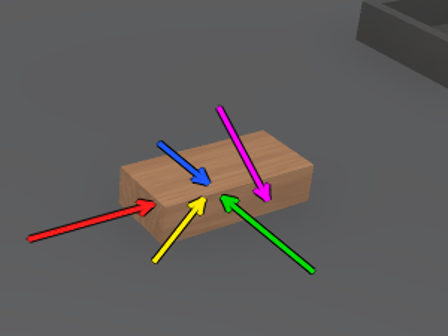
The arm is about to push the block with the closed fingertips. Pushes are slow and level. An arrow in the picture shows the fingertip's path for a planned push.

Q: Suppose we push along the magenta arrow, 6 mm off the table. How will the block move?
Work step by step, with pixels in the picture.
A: The push goes from (219, 108) to (267, 198).
In the picture, it goes mostly down.
The center of mass is at (216, 183). Projected to the push's height, it's at (215, 188).
The push's line passes right of the center of mass.
Pushing down, right of the center of mass, turns it clockwise.
Answer: It slides, and turns clockwise by about 50° (seen from above).
